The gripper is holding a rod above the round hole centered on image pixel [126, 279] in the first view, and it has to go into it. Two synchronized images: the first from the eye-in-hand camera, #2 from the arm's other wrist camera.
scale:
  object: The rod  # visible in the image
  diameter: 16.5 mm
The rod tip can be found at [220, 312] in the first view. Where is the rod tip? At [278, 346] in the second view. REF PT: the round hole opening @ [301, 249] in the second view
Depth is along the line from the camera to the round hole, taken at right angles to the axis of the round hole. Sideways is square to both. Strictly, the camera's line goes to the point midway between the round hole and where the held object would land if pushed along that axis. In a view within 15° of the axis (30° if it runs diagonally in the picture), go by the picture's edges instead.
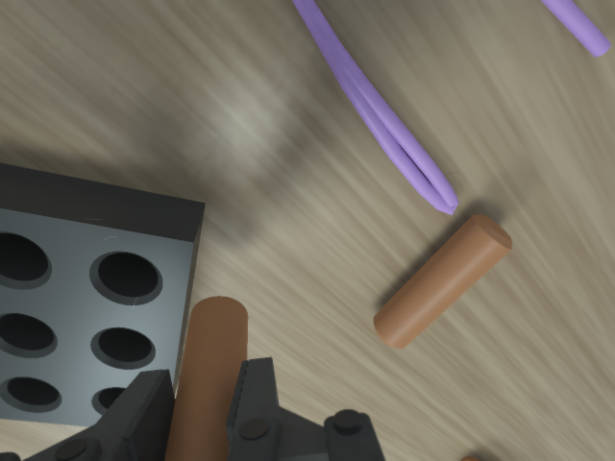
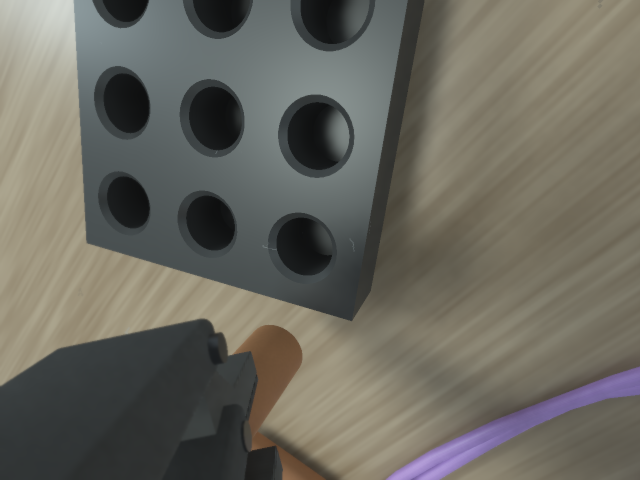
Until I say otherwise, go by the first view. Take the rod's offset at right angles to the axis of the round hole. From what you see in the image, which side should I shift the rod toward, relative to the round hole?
The left
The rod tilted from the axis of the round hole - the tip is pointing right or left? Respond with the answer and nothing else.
Left
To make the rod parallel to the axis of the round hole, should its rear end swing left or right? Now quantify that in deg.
Left, 3 degrees
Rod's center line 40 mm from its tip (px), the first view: [207, 443]
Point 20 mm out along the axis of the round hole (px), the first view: [102, 330]
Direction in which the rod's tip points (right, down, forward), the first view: [-0.10, -0.55, 0.83]
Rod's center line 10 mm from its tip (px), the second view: [262, 366]
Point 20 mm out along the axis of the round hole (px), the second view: [269, 273]
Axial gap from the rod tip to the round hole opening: 7 mm
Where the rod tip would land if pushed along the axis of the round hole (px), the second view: [288, 335]
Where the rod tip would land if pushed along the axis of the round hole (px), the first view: [222, 296]
